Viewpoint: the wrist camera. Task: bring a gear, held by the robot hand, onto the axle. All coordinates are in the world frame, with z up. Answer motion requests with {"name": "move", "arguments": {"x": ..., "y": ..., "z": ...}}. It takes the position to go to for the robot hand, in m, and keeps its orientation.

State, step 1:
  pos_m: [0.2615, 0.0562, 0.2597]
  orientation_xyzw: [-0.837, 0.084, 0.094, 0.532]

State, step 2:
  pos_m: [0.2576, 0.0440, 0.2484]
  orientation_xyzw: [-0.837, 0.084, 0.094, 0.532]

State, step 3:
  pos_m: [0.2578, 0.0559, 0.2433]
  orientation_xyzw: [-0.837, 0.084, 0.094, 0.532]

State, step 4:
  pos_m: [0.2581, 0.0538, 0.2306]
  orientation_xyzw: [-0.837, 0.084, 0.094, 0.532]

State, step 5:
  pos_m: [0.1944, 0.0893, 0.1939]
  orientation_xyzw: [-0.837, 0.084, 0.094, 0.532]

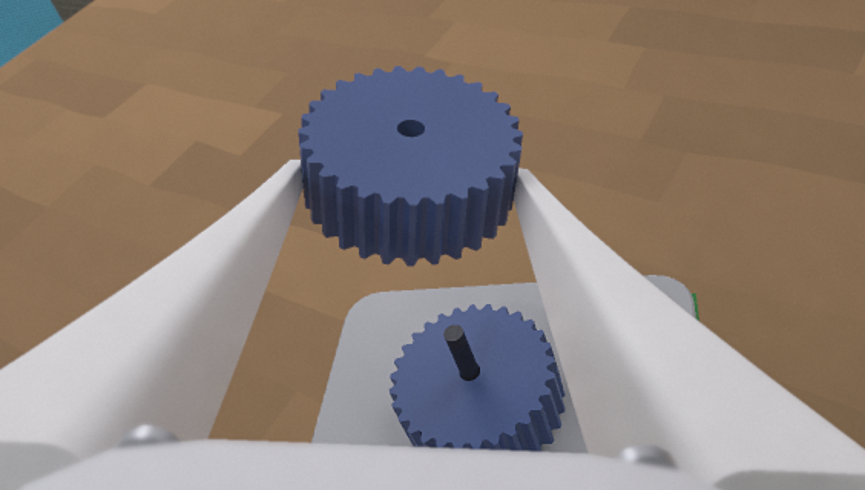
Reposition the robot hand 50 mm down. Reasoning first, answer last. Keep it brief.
Now at [0.1944, 0.0893, 0.1939]
Move by [0.0000, 0.0000, -0.0500]
x: 0.1944 + 0.0000 = 0.1944
y: 0.0893 + 0.0000 = 0.0893
z: 0.1939 - 0.0500 = 0.1439
Final answer: {"name": "move", "arguments": {"x": 0.1944, "y": 0.0893, "z": 0.1439}}
